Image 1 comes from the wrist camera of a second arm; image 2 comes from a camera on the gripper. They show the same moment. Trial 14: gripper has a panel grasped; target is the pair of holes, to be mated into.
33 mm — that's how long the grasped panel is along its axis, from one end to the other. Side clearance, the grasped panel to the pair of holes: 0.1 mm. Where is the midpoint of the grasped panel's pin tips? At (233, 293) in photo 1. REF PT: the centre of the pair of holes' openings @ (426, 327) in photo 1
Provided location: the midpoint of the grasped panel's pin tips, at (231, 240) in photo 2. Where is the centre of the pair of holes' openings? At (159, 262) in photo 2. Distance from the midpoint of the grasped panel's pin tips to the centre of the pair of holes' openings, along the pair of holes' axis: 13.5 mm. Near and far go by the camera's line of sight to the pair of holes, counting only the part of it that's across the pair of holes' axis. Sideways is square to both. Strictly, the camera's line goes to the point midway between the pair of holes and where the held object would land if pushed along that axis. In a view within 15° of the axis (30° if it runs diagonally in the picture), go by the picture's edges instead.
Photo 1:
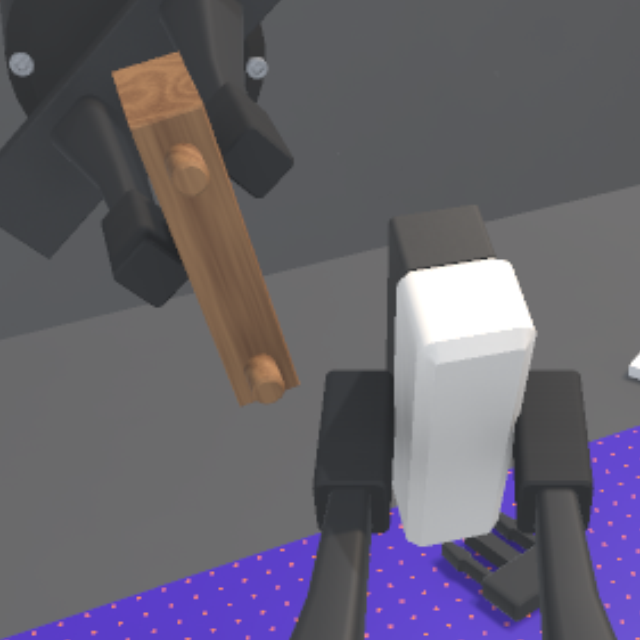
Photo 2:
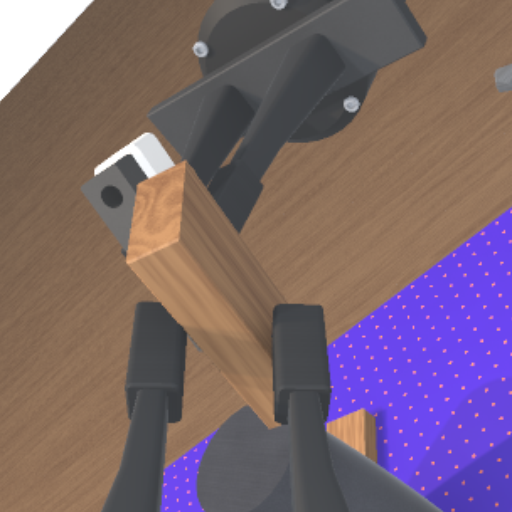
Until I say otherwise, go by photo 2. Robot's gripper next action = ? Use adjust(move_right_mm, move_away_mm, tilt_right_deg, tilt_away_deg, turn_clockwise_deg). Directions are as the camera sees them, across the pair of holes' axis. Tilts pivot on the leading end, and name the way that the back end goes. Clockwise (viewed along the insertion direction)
adjust(-9.4, 26.0, -22, -2, -8)

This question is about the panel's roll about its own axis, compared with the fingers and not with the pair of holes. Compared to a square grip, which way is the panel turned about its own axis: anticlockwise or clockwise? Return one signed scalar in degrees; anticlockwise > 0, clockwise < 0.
31
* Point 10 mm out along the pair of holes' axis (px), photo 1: (411, 277)
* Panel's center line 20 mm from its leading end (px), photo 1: (210, 237)
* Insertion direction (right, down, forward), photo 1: [0.25, 0.82, -0.51]
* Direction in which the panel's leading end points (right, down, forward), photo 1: [0.34, 0.56, -0.76]
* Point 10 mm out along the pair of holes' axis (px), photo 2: (144, 279)
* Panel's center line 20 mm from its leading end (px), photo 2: (230, 300)
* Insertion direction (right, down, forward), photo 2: [0.28, -0.49, 0.83]
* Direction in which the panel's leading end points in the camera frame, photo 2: [-0.01, -0.71, 0.71]
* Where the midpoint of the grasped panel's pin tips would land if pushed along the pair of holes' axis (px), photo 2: (248, 217)
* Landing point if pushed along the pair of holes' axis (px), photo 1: (246, 363)
